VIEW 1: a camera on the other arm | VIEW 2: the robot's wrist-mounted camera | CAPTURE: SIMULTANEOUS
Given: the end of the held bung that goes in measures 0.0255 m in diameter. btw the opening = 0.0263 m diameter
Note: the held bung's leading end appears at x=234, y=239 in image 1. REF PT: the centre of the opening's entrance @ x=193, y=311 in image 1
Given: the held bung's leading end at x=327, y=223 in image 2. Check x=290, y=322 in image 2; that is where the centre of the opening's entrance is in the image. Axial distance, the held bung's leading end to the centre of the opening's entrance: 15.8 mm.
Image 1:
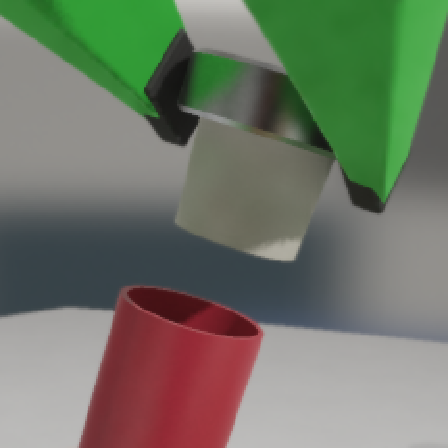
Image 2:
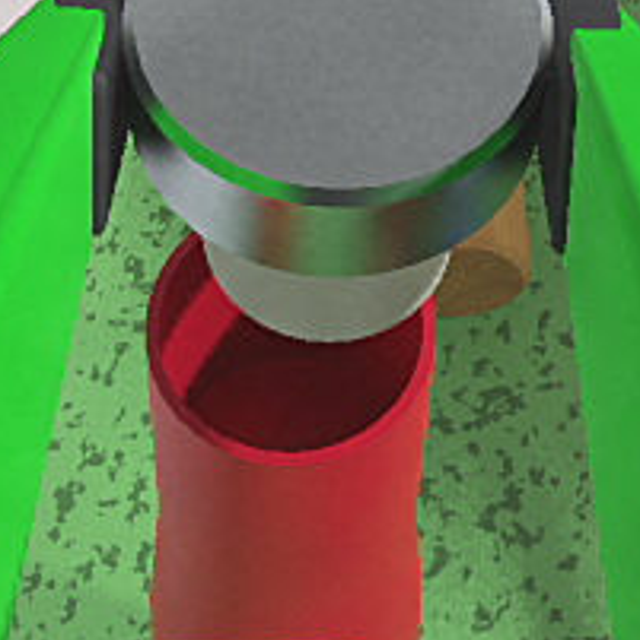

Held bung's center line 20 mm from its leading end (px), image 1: x=267, y=137
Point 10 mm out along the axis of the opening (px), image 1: x=208, y=262
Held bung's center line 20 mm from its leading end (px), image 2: x=334, y=97
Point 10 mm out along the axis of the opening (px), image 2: x=291, y=267
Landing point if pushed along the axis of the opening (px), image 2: x=324, y=312
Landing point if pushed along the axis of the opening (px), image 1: x=210, y=317
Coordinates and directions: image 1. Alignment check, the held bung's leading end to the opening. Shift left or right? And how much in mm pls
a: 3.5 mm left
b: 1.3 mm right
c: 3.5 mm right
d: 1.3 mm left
a
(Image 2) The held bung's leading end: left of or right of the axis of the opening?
Right
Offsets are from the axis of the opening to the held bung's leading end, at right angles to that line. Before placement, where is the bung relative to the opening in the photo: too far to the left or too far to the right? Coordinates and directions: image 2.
It's too far to the right.
